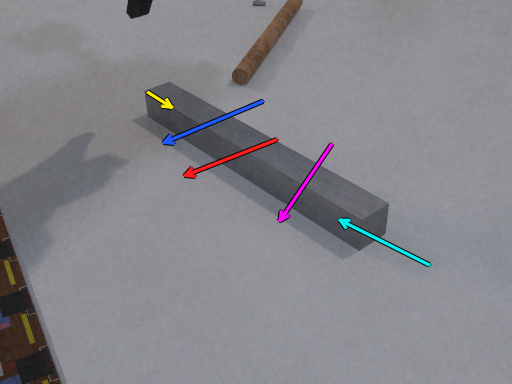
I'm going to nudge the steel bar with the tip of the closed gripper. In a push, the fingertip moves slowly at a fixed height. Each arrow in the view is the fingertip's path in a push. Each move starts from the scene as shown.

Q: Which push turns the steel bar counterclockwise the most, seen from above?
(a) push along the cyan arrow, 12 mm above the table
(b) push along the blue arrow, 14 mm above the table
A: (b)
